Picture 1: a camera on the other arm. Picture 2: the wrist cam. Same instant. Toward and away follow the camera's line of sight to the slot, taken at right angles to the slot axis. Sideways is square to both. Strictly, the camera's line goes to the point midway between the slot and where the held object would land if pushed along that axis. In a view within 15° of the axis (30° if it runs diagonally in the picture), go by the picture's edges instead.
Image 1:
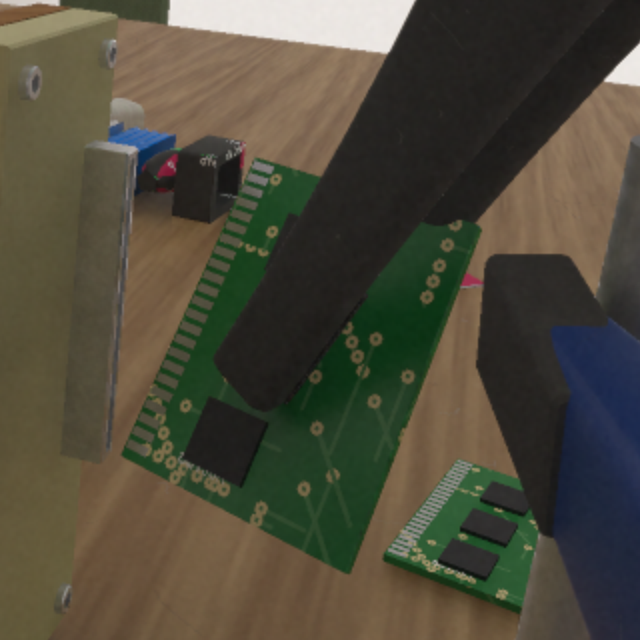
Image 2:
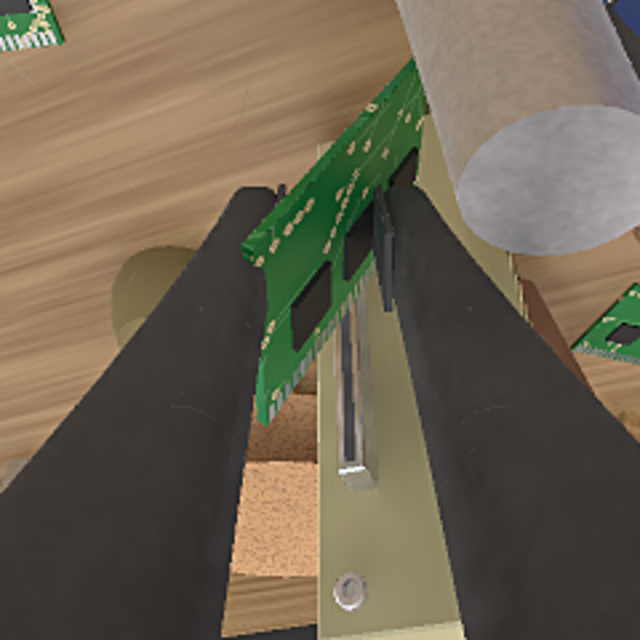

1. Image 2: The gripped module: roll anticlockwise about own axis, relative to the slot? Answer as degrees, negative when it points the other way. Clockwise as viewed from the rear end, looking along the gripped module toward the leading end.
-32
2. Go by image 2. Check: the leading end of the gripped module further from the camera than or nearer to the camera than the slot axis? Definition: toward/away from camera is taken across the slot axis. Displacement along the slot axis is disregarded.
Nearer
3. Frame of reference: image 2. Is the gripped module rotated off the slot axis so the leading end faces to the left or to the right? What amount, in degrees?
20° left
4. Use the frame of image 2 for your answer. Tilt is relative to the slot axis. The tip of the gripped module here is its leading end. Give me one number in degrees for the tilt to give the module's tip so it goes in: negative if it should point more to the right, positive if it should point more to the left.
-20°
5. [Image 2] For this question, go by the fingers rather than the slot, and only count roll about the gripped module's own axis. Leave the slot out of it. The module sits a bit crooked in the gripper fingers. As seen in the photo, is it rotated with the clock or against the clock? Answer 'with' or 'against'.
with
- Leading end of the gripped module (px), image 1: [191, 302]
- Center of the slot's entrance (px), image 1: [120, 307]
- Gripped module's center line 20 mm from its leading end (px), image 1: [305, 348]
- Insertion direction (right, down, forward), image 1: [-0.96, -0.13, 0.25]
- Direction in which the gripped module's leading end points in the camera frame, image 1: [-0.80, -0.20, 0.57]
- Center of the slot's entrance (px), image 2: [345, 325]
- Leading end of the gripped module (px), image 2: [346, 304]
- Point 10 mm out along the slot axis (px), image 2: [326, 294]
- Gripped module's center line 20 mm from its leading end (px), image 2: [349, 219]
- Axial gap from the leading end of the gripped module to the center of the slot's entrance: 12.5 mm
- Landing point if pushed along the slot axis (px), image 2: [370, 345]
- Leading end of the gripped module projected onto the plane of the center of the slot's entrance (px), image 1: [112, 286]
